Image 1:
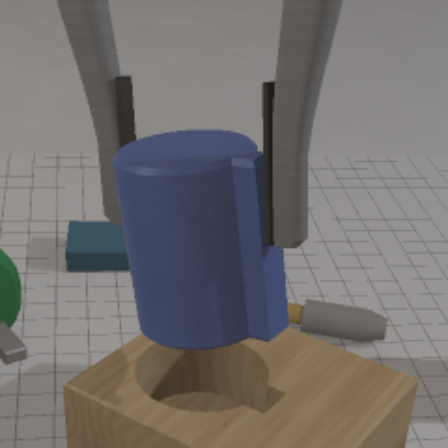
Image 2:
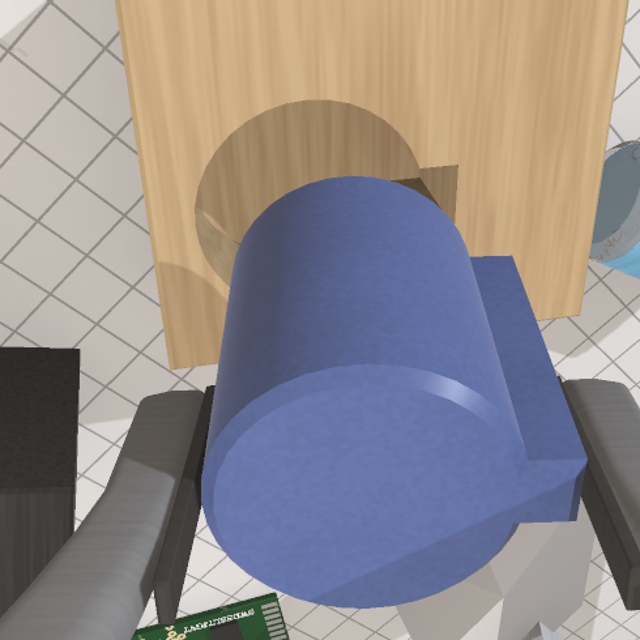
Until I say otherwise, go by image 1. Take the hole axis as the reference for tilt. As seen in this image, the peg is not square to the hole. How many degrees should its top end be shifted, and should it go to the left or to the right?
8 degrees, to the right

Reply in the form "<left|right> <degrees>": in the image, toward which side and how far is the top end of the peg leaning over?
left 8

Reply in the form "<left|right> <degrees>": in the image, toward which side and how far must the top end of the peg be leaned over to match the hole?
right 8

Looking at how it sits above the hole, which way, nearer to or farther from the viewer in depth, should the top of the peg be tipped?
Toward the viewer

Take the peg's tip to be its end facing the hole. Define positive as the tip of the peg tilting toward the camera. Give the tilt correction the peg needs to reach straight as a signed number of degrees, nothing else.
-6

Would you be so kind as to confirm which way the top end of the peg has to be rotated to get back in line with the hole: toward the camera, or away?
Toward

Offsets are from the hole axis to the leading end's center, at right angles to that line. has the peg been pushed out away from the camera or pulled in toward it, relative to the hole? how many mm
pulled in toward the camera, 3.0 mm

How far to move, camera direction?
3.0 mm away from the camera.

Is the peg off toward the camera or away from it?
toward
